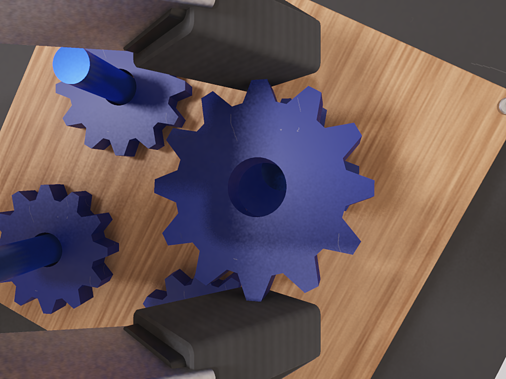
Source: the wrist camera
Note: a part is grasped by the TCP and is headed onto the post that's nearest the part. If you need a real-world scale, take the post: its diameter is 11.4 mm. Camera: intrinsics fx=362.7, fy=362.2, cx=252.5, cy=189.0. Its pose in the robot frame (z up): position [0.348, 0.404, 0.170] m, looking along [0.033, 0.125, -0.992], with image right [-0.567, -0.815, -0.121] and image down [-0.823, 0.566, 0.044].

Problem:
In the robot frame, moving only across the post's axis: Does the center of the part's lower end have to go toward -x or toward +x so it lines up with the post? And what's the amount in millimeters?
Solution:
1.9 mm +x

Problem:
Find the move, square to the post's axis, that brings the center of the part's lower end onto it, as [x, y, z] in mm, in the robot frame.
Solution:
[1.9, -6.1, 0.0]

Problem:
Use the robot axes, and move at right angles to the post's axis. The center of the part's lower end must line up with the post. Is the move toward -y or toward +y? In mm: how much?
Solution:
6.1 mm -y

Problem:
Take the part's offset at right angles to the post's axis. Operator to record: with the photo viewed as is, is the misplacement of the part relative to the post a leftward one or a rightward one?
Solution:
Leftward

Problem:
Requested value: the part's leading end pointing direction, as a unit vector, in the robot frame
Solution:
[-0.15, -0.02, -0.99]

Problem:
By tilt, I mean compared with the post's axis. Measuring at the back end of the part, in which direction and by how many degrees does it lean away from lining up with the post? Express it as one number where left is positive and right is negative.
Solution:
+6.2°

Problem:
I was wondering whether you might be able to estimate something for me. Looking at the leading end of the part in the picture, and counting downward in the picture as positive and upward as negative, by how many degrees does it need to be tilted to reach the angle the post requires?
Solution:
-6.4°

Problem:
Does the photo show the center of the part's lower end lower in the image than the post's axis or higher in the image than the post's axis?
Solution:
lower

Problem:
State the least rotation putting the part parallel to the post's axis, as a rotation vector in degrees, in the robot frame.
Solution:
[1, -9, 0]

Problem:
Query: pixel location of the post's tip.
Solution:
[282, 169]

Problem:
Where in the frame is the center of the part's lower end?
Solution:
[264, 189]

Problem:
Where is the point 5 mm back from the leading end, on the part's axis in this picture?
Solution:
[260, 188]

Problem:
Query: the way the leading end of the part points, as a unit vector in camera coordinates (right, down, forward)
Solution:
[0.23, 0.07, 0.97]

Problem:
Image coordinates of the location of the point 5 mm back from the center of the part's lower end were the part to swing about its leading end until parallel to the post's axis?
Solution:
[262, 190]

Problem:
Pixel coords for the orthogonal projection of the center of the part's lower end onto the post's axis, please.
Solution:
[280, 169]
